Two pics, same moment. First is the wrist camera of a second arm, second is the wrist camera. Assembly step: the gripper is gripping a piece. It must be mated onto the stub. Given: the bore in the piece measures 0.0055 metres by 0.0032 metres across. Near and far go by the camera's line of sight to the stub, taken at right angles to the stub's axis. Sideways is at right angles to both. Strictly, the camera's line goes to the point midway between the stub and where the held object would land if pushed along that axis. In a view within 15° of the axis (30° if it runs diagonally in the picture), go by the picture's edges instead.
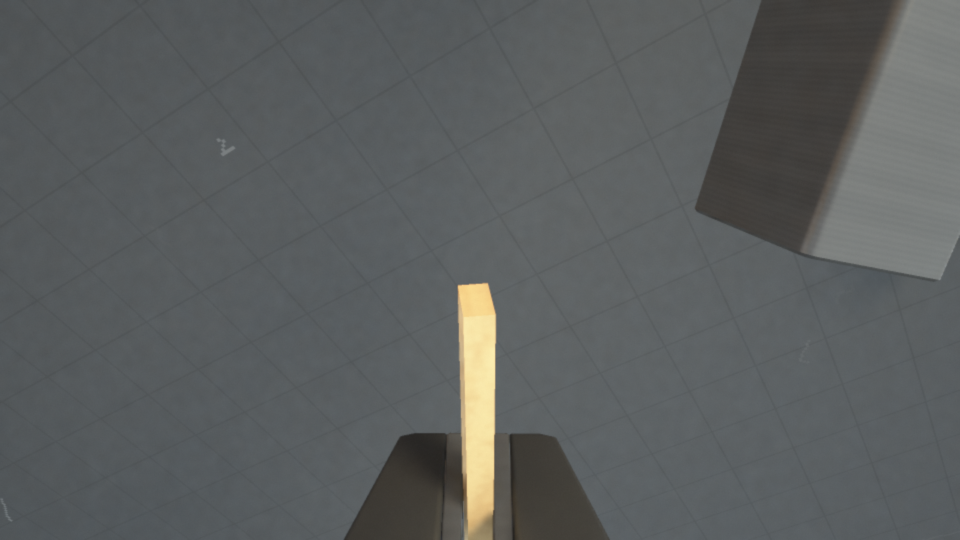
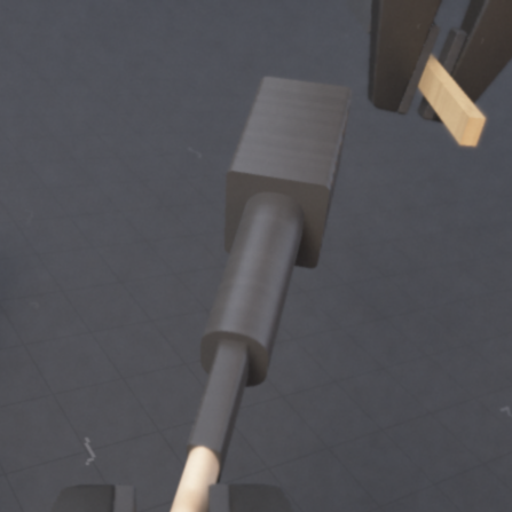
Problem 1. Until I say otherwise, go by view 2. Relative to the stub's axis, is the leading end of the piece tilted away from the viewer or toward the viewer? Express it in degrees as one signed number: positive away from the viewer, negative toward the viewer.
-1

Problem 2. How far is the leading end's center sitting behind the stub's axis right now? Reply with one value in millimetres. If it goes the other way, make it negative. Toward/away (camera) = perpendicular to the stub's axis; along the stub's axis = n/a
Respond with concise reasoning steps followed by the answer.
View 2: leading end at (301, 124), stub at (472, 131)
View 1: leading end at (805, 243), stub at (476, 299)
Let g be the gap along the axis, d the offset away from view 2's camera, and s the offset to the right in view 2
s ≈ -23.5 mm
In view 2 it looks -18.2 mm out along the axis: 0.53 g + 0.84 d + 0.13 s = -18.2
In view 1 it looks 5.0 mm out along the axis: 0.82 g + 0.39 d - 0.42 s = 5.0
Solving: g = 3.8 mm, d = -20.4 mm
=> -20.4

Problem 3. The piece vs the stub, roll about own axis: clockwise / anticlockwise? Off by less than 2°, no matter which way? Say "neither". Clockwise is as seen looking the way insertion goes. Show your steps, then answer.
Across its leading end, its midline runs from (258, 118) to (345, 130)
Matched to the stub, that would run from (258, 115) to (344, 134)
So it's rolled about 5° anticlockwise
=> Anticlockwise

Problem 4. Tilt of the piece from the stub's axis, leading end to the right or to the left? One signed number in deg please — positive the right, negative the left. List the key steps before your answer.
Leading end at (301, 124)
50 mm back along its center line: (234, 356)
If it were straight, that would be at (363, 301)
The difference has a component of 144.5 px to the left
At about 8.03 px/mm, that's 144.5 / 8.03 = 18.0 mm
Its rear end leans asin(18.0 / 50) = 21° that way, so its leading end points to the right
=> 21

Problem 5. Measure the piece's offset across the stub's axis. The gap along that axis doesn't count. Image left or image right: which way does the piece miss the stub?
Image left

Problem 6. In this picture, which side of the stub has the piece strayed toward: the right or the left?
It has strayed toward the left.

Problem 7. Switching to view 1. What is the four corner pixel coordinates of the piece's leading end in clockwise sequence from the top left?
(689, 209), (804, 232), (944, 284), (806, 258)

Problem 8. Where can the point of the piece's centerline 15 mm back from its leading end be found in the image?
(865, 81)

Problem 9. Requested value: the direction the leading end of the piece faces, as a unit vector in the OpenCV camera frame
[-0.22, 0.94, 0.26]

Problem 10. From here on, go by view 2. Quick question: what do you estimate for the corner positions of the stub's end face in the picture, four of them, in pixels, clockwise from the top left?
(469, 117), (485, 118), (475, 146), (459, 144)

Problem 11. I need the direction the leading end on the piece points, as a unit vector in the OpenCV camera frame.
[0.28, -0.75, 0.60]

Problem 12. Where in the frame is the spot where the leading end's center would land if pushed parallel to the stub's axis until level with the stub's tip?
(298, 115)

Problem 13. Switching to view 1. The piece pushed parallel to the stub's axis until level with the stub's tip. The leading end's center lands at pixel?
(794, 277)

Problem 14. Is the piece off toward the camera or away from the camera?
away from the camera

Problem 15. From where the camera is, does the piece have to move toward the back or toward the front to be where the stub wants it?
front
